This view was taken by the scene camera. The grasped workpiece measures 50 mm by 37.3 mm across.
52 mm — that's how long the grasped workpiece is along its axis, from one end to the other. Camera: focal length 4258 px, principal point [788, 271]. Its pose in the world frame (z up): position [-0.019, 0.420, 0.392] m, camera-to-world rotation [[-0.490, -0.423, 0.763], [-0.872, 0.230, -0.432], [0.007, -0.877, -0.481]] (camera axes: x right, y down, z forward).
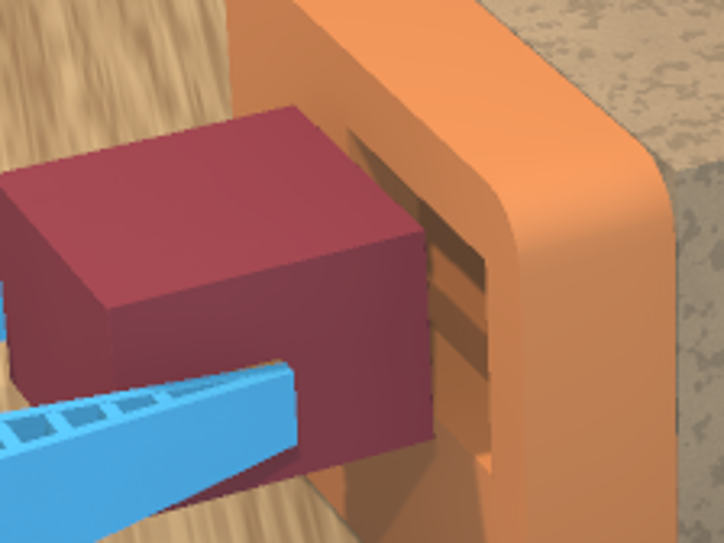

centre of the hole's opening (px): [418, 298]
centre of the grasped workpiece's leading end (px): [363, 269]
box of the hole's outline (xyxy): [347, 126, 492, 476]
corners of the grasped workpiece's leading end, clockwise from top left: [294, 104], [425, 229], [434, 439], [306, 305]
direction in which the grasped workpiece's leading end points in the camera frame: [0.87, -0.23, 0.43]
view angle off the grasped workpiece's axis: 70°
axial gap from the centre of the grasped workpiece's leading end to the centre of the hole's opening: 2.8 mm
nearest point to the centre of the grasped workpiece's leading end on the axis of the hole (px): [402, 302]
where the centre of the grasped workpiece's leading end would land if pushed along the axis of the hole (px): [379, 265]
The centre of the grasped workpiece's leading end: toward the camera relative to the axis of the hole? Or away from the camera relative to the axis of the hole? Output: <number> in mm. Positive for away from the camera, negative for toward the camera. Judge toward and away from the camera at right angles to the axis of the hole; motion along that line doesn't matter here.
13.4
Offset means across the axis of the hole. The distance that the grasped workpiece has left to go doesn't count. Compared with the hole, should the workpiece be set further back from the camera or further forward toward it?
Further forward
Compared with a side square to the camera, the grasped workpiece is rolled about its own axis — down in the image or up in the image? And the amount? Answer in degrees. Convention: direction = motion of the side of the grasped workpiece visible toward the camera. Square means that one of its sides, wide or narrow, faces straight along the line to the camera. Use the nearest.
30° down
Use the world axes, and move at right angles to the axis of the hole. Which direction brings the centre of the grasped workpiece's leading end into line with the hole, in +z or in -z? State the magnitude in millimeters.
1.2 mm +z
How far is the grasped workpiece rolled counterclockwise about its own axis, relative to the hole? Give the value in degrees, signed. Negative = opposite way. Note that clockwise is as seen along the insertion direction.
1
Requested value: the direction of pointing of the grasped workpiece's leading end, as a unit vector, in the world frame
[0.00, -1.00, 0.00]
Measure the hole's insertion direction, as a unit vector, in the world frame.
[0.00, -1.00, 0.00]
